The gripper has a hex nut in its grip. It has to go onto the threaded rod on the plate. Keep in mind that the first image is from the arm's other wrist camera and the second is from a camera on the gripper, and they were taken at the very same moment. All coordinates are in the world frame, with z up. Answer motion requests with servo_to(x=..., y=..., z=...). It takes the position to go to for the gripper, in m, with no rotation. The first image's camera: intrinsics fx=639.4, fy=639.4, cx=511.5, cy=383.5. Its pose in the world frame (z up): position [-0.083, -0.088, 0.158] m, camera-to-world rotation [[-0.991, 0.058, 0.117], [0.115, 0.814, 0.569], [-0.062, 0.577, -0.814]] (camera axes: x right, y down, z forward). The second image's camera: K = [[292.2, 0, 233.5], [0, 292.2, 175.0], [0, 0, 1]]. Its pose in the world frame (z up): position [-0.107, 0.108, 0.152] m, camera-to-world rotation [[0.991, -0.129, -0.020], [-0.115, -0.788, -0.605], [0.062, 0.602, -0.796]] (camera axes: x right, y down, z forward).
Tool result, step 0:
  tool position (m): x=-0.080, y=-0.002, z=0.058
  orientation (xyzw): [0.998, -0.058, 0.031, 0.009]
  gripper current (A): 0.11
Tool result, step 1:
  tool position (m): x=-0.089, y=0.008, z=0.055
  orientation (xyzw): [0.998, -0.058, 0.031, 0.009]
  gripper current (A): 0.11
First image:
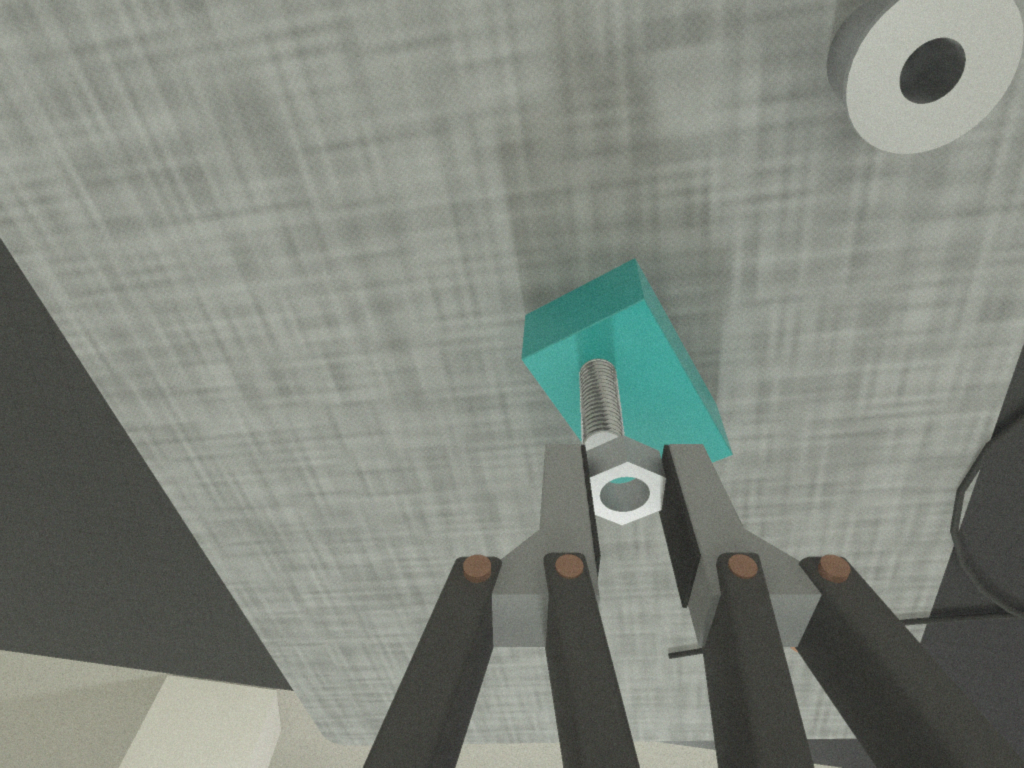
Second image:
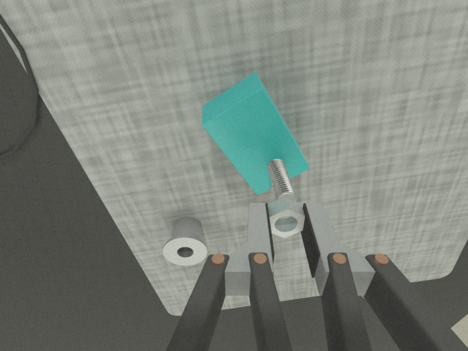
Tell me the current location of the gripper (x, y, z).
x=-0.089, y=0.008, z=0.055
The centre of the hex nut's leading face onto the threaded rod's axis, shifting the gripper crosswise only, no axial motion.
servo_to(x=-0.086, y=0.008, z=0.055)
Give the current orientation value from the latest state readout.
[0.998, -0.058, 0.031, 0.009]
